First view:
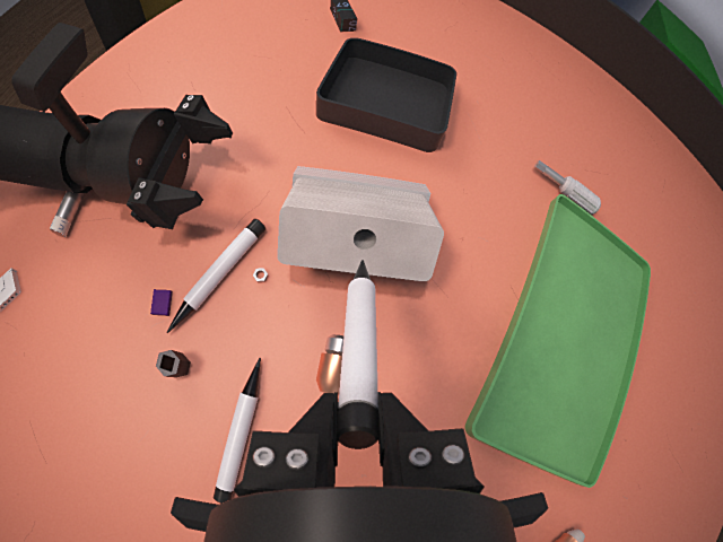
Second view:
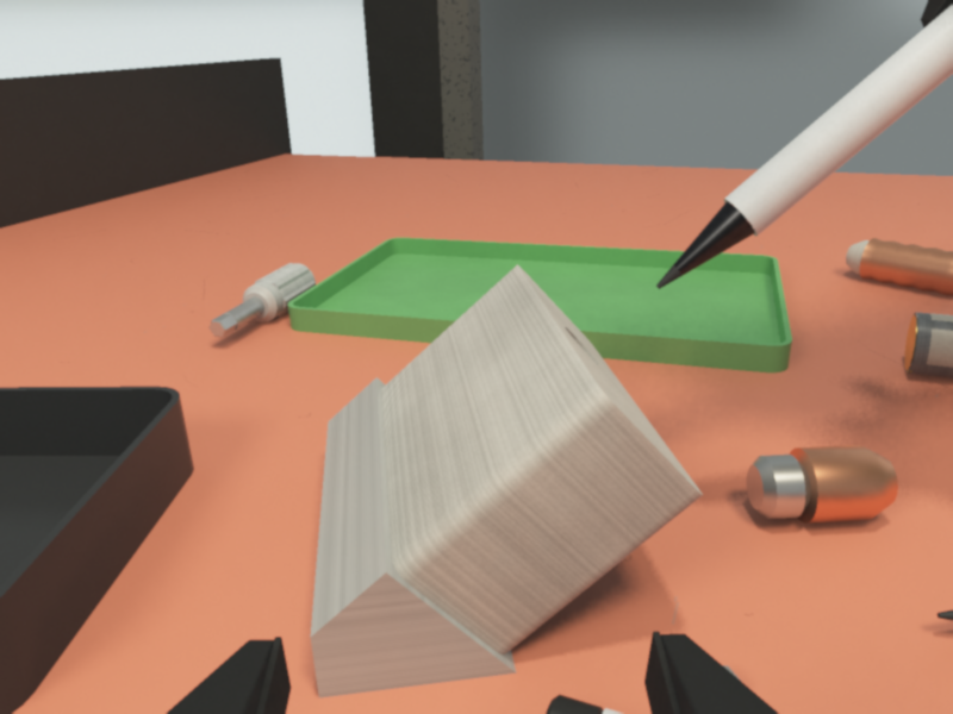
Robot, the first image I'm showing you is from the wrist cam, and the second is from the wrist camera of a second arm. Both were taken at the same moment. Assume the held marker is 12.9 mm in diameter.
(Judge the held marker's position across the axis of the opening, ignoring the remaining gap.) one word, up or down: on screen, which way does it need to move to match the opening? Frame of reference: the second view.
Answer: up

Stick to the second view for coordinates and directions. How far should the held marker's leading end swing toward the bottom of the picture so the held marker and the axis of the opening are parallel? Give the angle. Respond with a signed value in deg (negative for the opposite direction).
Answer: 1

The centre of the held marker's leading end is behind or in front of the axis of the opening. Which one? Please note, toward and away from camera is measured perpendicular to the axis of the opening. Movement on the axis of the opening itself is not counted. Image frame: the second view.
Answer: in front

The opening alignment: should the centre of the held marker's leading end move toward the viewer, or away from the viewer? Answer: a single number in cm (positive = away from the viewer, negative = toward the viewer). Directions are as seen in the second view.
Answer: 0.14

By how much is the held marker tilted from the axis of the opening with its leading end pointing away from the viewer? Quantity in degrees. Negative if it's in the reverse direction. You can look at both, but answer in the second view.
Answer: 2
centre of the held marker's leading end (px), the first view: (362, 260)
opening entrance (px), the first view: (364, 239)
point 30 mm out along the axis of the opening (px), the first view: (366, 264)
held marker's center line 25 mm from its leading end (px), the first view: (361, 286)
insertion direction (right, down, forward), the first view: [-0.02, -0.52, 0.86]
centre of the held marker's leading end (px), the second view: (657, 287)
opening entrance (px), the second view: (582, 346)
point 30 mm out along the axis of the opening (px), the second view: (666, 272)
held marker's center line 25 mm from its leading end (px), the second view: (732, 224)
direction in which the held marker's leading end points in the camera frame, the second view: [-0.74, 0.64, 0.20]
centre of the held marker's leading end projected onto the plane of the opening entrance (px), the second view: (585, 350)
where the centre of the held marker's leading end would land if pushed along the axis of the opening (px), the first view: (361, 240)

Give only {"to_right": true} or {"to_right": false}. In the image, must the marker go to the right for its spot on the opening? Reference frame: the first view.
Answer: {"to_right": true}
